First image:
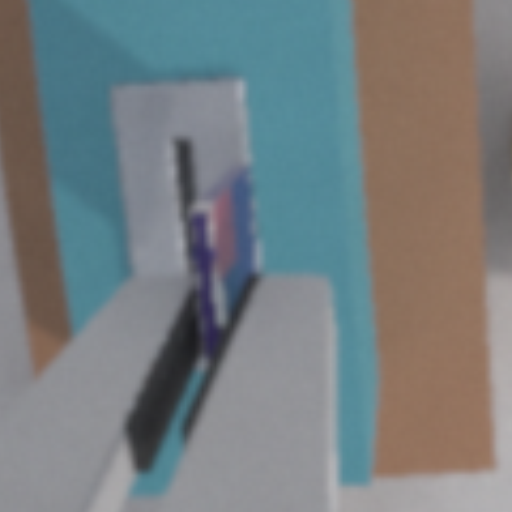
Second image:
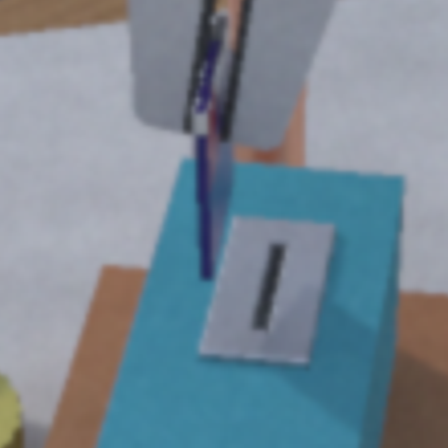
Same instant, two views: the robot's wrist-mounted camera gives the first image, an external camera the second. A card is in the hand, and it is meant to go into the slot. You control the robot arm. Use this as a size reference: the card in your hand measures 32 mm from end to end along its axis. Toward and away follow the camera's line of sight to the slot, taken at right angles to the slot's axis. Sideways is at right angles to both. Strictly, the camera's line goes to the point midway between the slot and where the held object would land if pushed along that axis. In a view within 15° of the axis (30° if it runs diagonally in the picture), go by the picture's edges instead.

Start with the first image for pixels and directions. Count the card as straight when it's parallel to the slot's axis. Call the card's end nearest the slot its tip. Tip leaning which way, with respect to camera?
Away from the camera.

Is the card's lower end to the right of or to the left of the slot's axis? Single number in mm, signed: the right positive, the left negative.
8.2

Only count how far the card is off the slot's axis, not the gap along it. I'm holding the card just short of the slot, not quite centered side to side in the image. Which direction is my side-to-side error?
Rightward.

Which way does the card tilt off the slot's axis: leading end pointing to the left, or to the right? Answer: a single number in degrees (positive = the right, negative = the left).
4
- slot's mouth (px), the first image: [190, 232]
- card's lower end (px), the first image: [248, 262]
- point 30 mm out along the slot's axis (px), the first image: [149, 324]
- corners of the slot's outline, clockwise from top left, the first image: [170, 140], [189, 139], [210, 320], [192, 321]
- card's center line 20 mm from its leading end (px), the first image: [226, 299]
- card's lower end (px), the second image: [217, 229]
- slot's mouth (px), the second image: [269, 285]
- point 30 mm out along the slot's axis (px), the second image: [272, 117]
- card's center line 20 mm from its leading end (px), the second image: [214, 127]
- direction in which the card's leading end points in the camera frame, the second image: [0.00, 0.64, 0.77]
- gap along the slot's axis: 8.7 mm
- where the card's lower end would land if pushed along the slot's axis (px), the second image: [217, 276]
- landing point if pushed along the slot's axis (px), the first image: [256, 238]

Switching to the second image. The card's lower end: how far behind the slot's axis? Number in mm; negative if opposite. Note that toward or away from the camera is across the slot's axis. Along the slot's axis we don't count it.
2.4
